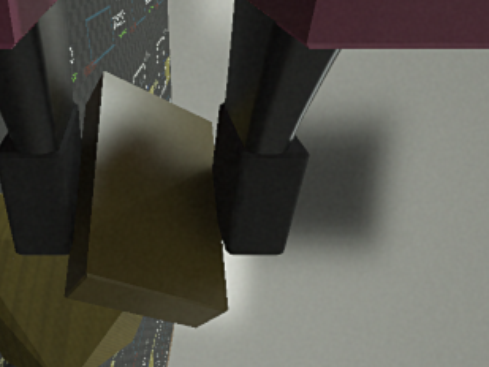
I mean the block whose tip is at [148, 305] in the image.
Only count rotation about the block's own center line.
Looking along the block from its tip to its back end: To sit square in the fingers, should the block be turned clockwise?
no

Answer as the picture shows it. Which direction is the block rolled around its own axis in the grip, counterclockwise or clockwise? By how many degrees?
clockwise, 28 deg

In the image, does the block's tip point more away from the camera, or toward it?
toward

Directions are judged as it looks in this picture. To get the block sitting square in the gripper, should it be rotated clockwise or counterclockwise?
counterclockwise
